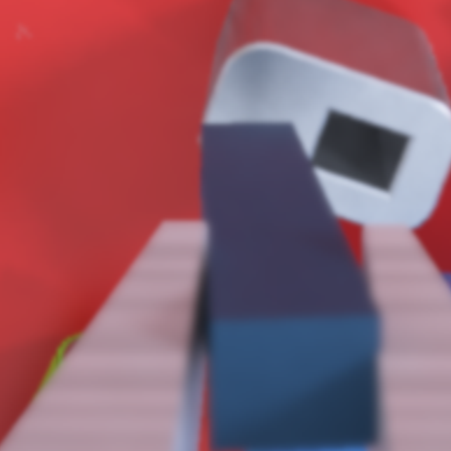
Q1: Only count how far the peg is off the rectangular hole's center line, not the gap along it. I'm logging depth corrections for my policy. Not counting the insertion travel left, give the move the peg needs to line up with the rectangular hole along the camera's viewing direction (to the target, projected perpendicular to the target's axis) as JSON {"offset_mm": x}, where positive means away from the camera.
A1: {"offset_mm": 5.6}
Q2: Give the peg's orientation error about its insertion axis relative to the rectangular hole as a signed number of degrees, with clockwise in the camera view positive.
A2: -19.1°
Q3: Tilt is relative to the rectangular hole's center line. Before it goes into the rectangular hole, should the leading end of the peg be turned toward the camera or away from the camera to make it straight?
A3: toward
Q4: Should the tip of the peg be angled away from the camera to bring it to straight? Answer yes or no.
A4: no
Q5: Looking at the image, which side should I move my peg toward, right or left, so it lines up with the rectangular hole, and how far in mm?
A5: Right, 14.9 mm
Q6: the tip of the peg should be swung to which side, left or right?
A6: right
